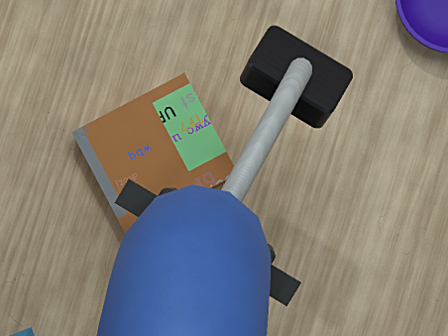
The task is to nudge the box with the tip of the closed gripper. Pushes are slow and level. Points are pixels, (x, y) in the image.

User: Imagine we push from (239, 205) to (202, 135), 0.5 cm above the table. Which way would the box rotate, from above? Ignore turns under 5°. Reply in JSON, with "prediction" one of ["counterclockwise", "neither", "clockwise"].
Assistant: {"prediction": "counterclockwise"}
